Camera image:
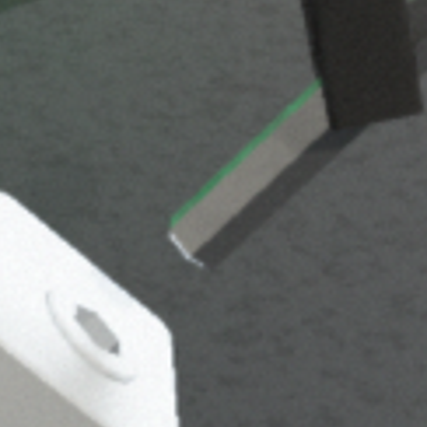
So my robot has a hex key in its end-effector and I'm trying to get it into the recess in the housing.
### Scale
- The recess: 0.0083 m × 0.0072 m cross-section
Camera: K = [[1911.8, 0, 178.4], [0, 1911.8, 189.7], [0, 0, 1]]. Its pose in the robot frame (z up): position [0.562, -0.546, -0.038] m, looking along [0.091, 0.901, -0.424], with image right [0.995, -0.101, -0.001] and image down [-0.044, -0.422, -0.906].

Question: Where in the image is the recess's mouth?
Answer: [97, 329]
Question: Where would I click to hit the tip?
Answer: [188, 246]
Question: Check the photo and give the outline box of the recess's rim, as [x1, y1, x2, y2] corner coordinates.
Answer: [74, 303, 120, 356]
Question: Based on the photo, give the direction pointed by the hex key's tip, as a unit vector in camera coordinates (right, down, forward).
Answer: [-0.70, 0.66, 0.28]
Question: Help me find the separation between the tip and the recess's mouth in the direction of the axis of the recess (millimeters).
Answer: 14.1
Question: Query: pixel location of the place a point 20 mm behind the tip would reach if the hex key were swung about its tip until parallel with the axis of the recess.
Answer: [315, 128]
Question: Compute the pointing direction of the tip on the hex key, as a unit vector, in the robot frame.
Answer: [-0.70, 0.04, -0.72]
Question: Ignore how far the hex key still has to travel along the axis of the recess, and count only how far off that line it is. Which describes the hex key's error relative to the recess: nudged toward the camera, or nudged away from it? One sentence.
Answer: It's nudged away from the camera.
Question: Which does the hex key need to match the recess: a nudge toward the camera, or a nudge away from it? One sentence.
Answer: It needs a nudge toward the camera.
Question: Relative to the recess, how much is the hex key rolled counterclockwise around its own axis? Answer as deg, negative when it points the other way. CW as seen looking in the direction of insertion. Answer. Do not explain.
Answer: -8
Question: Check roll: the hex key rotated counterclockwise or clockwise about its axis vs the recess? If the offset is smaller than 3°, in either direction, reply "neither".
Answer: clockwise
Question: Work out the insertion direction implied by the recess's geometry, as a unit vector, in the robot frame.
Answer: [-0.70, 0.04, -0.72]
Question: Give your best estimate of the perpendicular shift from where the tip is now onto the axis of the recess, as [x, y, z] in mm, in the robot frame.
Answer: [-0.8, -1.8, 0.7]
